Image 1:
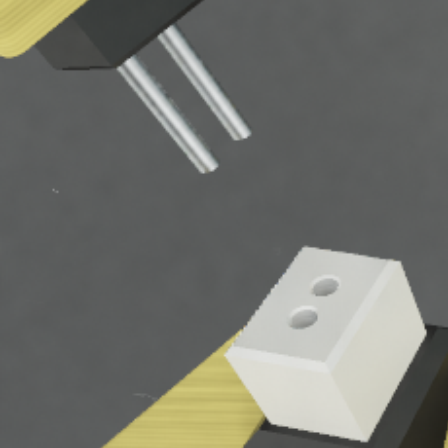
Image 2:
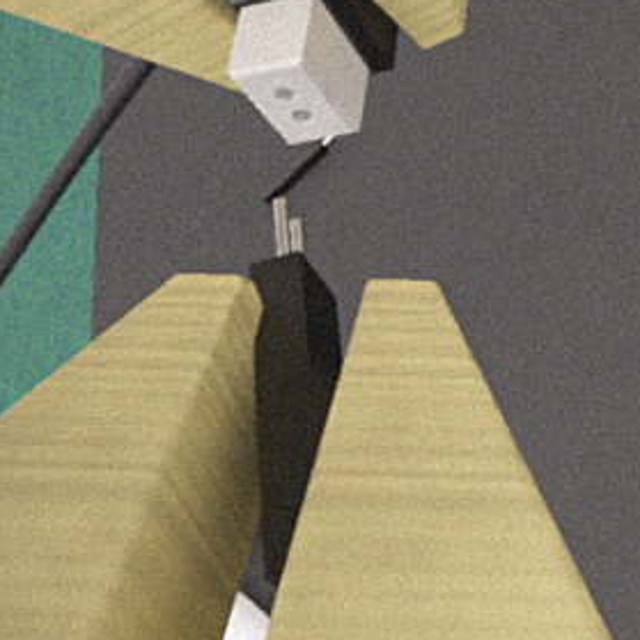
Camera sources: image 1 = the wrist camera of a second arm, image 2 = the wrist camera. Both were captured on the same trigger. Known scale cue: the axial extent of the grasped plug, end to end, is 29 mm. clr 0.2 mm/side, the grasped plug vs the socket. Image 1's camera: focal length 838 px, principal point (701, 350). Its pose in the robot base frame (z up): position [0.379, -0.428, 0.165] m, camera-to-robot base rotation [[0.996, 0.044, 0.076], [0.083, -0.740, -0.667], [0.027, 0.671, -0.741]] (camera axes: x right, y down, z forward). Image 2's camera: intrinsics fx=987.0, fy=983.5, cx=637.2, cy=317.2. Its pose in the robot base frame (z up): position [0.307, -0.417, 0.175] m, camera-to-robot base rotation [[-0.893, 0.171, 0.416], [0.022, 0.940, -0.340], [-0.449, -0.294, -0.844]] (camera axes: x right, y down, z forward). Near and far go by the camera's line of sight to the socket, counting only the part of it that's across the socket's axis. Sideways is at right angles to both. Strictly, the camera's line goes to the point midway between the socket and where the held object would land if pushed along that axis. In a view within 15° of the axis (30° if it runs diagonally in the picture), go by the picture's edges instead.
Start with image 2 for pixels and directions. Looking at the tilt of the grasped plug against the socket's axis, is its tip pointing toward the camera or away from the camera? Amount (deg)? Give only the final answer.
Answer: away, 8 deg

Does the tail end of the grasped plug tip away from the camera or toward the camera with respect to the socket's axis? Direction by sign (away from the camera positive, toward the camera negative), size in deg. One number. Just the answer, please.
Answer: -8

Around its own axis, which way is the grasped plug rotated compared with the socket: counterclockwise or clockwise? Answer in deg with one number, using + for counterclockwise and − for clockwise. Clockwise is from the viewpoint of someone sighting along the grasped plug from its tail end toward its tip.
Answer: -6

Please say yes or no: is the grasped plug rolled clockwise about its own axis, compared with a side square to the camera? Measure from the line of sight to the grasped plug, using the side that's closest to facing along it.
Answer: no

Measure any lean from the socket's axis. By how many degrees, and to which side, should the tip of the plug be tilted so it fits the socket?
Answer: 10° to the right

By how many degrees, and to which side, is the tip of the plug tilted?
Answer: 10° to the left

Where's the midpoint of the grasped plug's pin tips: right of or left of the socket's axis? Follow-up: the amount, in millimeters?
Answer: right, 1 mm

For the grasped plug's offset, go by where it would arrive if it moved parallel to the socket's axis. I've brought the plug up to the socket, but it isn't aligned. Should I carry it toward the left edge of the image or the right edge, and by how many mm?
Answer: The left edge, 1 mm

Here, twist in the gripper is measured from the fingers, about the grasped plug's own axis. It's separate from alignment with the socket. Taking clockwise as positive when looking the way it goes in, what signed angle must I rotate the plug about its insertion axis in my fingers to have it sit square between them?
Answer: 9°

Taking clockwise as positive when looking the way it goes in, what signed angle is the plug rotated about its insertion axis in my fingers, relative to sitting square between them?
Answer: -9°
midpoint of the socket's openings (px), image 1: (314, 301)
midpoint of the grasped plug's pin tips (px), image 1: (226, 150)
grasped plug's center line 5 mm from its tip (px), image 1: (155, 56)
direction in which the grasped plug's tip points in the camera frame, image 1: [0.22, 0.65, 0.73]
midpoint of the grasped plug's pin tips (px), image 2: (289, 212)
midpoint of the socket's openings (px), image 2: (294, 106)
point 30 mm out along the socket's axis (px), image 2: (225, 468)
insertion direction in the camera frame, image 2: [-0.02, -0.87, 0.49]
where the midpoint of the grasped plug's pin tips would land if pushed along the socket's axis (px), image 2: (308, 106)
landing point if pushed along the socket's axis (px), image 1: (301, 294)

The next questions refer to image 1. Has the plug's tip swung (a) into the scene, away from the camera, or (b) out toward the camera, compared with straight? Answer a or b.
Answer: b

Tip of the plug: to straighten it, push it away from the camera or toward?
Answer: Away
